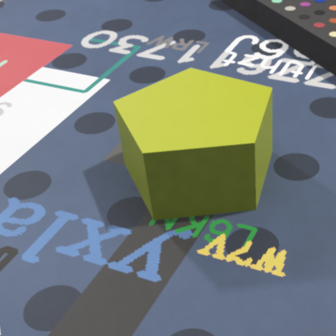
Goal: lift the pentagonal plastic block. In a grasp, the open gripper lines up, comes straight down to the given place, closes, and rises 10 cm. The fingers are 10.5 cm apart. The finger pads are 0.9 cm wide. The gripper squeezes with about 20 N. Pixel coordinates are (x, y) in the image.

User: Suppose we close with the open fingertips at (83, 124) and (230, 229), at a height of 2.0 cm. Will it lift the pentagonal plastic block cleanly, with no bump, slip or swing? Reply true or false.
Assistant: false
